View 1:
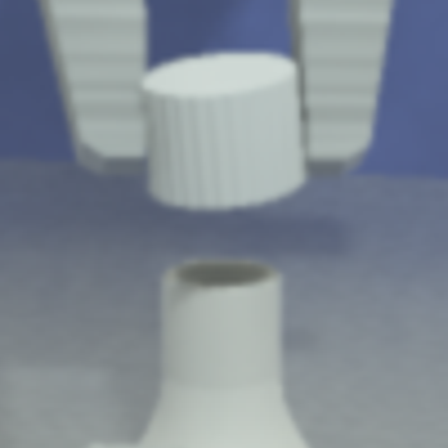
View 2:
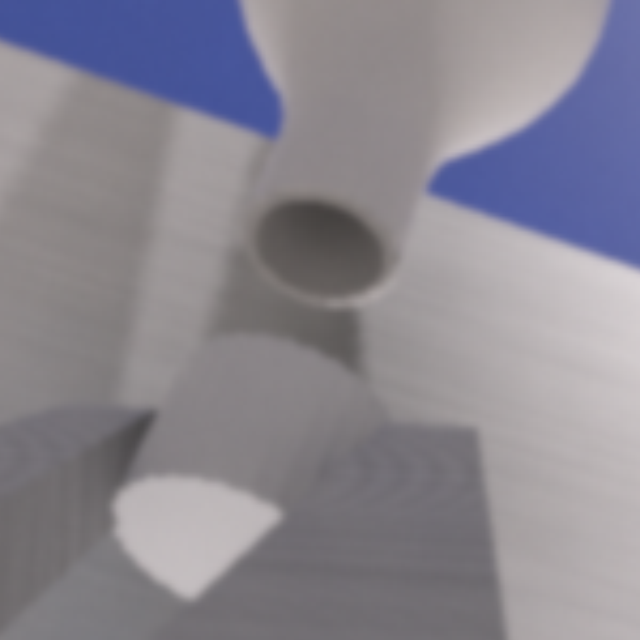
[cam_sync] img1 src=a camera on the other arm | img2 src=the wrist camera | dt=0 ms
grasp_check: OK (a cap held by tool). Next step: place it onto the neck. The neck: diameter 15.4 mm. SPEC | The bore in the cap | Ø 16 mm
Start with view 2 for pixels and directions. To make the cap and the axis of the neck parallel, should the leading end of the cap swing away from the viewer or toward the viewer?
Away

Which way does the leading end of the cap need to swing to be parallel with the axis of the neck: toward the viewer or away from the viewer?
Away

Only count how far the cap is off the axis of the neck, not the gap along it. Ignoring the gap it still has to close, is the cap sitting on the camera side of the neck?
No

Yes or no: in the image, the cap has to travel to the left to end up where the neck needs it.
Yes
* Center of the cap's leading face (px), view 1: (228,182)
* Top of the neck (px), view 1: (221,273)
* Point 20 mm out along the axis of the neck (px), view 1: (222,126)
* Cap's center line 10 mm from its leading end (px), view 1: (221,108)
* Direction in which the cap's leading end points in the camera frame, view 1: [0.08, 0.98, 0.16]
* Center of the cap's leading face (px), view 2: (288,408)
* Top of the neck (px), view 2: (319,250)
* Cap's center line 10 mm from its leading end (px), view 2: (245,504)
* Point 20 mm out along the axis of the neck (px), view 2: (255,417)
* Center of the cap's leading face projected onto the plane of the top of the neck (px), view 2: (329,296)
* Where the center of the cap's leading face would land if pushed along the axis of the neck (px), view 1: (228,286)

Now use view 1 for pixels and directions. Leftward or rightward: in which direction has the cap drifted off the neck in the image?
Rightward

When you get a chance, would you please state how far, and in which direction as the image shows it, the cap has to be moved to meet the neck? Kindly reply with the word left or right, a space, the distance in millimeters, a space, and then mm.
left 1 mm
